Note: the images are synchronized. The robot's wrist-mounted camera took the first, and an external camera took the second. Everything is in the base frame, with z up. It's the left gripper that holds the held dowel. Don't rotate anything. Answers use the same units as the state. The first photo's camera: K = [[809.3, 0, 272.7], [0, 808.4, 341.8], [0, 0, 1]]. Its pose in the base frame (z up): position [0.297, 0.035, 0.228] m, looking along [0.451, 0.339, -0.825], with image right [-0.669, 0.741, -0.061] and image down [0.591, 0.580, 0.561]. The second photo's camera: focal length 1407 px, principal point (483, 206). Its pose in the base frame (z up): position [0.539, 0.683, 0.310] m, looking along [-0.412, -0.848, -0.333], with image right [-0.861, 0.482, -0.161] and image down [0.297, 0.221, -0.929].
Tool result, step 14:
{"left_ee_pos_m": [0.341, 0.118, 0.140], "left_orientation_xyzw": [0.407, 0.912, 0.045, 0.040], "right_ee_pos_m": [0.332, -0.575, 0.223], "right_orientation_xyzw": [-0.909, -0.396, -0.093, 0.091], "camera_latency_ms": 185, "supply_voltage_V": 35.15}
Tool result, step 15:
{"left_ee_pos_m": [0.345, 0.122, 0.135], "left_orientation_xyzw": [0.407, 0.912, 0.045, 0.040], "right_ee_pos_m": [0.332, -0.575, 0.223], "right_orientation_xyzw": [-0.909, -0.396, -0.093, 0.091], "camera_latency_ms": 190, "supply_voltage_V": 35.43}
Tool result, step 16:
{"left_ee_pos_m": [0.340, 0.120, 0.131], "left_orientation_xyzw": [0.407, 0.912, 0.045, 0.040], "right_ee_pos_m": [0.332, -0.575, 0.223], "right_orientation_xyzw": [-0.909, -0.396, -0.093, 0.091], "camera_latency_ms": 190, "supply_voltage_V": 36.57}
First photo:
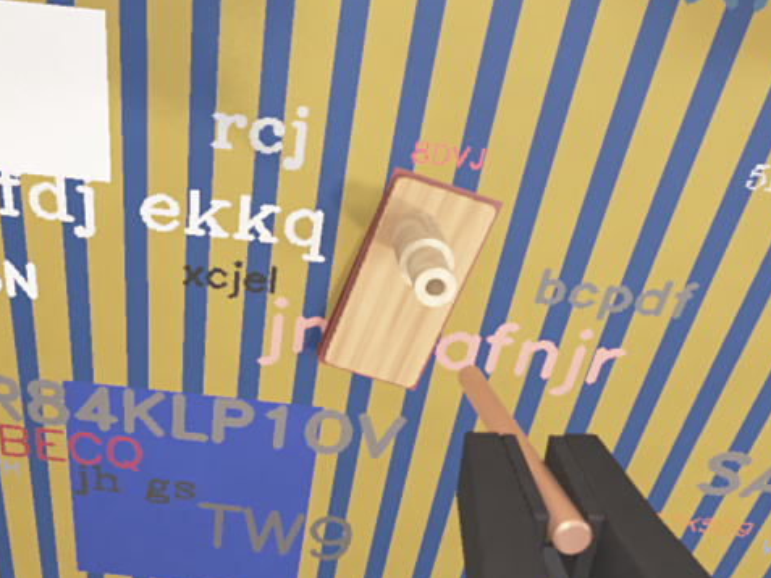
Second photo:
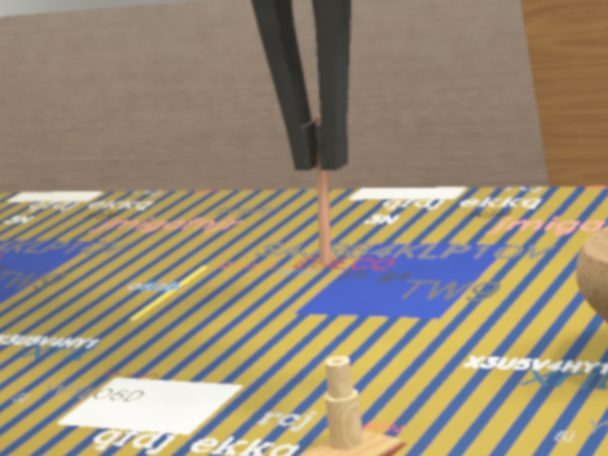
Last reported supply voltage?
36.57 V

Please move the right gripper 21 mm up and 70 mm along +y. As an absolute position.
[0.332, -0.505, 0.244]

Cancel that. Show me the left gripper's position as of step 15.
[0.345, 0.122, 0.135]

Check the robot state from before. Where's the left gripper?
[0.340, 0.120, 0.131]
